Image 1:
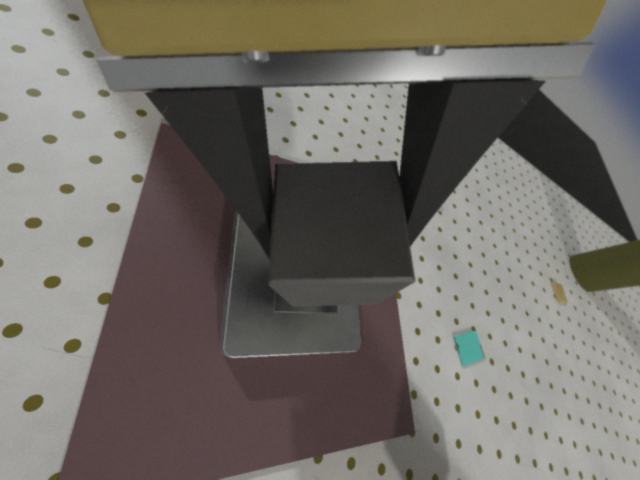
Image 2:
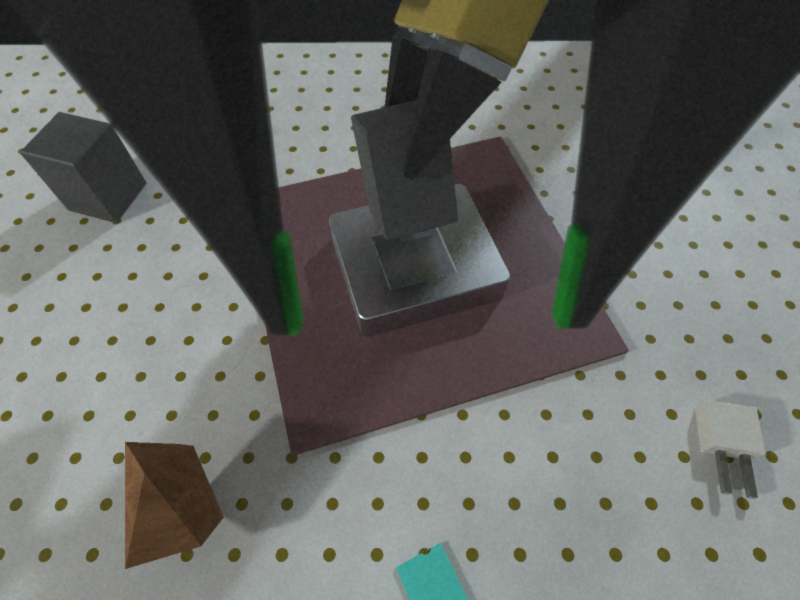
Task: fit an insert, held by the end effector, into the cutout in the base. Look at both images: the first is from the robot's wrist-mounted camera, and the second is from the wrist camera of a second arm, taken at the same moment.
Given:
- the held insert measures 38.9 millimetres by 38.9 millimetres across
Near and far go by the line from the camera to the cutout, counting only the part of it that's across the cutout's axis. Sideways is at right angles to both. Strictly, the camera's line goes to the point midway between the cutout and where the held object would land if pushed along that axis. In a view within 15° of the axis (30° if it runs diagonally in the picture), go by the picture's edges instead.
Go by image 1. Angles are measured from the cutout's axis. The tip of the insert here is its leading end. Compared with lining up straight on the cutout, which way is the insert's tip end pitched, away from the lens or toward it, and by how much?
Away from the lens, 24°

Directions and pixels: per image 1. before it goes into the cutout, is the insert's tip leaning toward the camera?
no

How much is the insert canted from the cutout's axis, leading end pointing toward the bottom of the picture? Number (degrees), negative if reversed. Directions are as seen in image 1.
+12

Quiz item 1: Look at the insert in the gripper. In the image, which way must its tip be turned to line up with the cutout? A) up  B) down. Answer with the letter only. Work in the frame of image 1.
A
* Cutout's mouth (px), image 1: [308, 278]
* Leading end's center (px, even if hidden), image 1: [332, 265]
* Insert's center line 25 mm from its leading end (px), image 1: [334, 249]
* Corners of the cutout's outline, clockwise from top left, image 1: [278, 243], [335, 251], [338, 312], [275, 310]
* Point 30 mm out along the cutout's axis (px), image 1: [332, 265]
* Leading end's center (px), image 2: [412, 218]
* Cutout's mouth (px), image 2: [412, 253]
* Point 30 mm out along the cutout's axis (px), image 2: [414, 221]
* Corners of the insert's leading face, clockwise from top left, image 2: [372, 214], [433, 198], [455, 222], [388, 240]
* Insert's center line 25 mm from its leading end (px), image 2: [405, 174]
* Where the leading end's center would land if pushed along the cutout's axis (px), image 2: [411, 252]
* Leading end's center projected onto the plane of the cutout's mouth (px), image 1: [307, 279]

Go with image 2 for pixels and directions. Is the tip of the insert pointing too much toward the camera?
Yes
